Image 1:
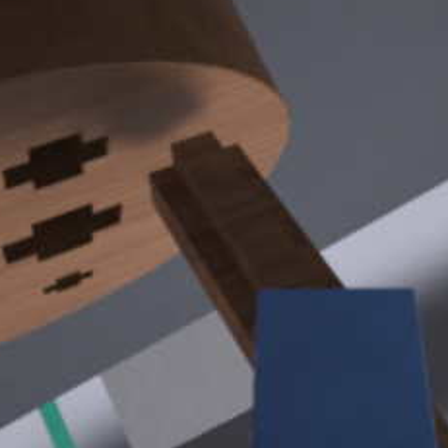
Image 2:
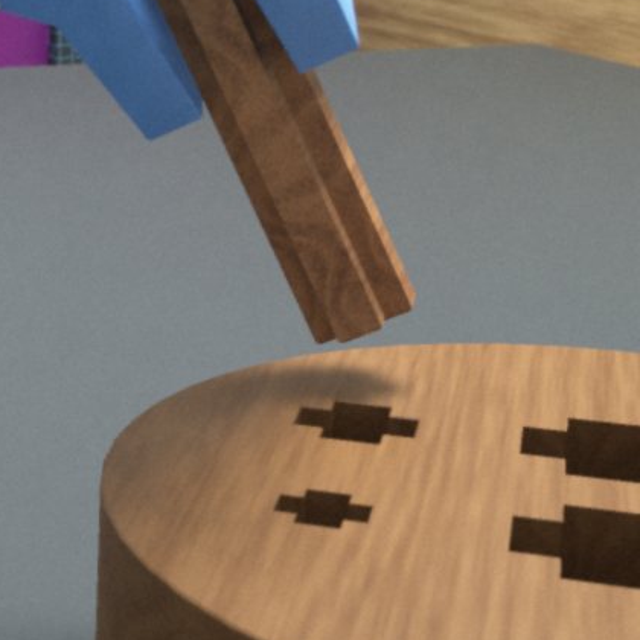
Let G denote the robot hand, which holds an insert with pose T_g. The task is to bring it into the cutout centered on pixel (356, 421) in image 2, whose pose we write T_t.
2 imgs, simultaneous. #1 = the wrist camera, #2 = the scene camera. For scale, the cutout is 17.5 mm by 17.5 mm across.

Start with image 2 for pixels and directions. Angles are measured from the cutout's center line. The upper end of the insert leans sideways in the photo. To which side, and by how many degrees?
Left, 27.4°
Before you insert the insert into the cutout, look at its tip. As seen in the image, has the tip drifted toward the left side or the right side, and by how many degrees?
The right side, 27.4 degrees
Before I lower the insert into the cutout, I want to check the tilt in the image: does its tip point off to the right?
Yes
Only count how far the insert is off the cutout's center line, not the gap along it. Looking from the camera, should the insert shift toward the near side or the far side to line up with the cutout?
Near side
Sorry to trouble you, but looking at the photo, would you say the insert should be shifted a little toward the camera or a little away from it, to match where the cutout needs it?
toward
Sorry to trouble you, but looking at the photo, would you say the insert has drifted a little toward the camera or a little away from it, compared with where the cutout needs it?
away
